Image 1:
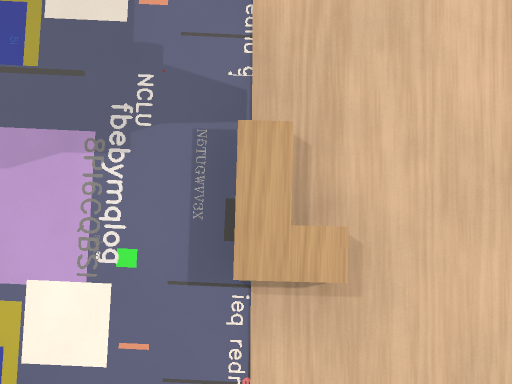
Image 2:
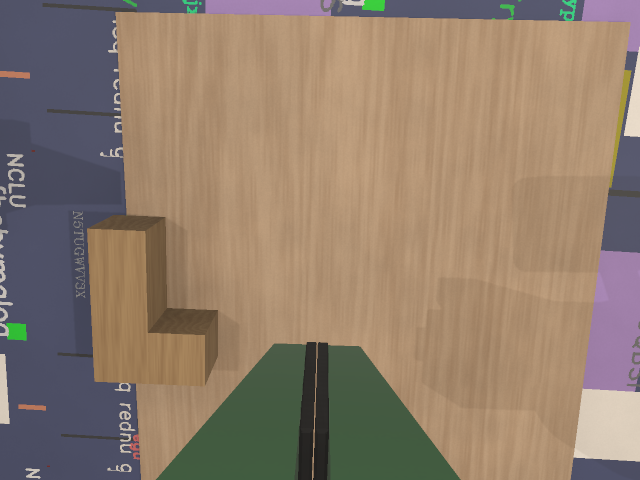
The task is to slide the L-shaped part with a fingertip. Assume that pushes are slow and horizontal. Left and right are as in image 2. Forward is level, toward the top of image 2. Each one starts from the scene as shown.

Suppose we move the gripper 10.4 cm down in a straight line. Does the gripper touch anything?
No.

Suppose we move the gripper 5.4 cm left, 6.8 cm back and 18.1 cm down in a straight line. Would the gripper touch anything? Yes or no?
Yes

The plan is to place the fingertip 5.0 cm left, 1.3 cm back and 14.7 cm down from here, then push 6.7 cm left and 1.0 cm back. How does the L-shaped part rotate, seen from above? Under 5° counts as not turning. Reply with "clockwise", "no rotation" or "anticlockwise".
anticlockwise

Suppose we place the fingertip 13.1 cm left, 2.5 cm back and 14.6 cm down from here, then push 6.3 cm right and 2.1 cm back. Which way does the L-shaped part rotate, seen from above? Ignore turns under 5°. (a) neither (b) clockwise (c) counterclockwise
b

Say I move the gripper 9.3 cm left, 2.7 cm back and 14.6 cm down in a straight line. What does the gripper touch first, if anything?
The L-shaped part

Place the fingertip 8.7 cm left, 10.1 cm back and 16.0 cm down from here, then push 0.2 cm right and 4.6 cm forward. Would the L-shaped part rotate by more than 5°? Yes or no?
No

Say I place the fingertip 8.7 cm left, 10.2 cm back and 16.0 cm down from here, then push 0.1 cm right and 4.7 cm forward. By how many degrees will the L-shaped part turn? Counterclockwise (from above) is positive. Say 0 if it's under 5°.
0

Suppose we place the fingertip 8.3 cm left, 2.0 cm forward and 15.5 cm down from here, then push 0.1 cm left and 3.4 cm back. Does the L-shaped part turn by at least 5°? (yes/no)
no

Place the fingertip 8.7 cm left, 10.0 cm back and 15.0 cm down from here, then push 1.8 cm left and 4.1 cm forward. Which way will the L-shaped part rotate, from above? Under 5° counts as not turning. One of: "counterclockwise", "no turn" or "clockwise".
clockwise

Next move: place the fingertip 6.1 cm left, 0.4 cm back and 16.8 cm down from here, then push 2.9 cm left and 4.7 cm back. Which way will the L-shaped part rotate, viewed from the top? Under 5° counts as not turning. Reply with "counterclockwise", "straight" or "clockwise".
counterclockwise

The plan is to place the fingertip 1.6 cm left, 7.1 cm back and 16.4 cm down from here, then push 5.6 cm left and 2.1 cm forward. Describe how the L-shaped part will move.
It slides along with almost no turn.
